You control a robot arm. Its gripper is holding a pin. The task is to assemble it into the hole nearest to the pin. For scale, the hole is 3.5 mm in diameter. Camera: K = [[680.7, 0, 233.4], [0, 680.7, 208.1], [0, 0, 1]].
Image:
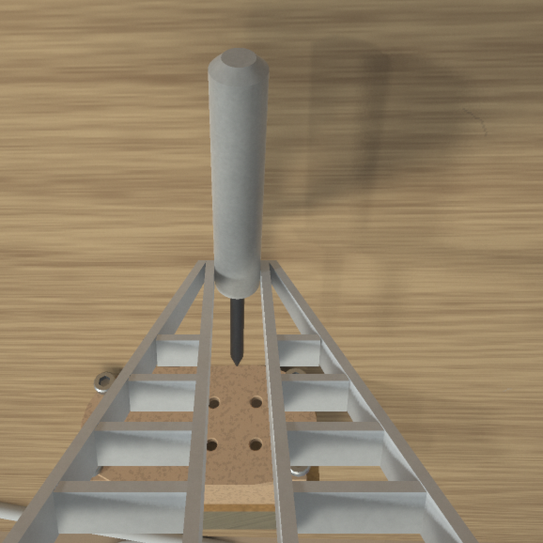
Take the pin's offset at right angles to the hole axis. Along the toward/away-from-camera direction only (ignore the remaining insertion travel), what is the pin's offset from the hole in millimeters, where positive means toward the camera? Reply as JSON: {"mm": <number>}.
{"mm": -4.1}

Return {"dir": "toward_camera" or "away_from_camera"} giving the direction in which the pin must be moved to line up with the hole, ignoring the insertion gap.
{"dir": "toward_camera"}

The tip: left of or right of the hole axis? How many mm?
0.6 mm left

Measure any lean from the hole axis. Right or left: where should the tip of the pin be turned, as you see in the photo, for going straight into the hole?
right

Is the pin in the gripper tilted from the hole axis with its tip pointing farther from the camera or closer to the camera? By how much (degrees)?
1° closer

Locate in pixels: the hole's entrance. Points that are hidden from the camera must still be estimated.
(255, 444)

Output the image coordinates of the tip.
(236, 365)

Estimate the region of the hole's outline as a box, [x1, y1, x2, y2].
[249, 438, 261, 450]

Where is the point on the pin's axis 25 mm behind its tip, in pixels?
(237, 304)

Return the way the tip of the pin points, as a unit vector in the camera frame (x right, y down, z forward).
[0.00, 0.70, 0.72]

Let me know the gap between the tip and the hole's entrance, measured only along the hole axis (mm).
37.9

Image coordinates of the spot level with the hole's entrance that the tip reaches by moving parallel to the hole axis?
(250, 430)

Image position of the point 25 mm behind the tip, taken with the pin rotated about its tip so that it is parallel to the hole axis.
(224, 308)
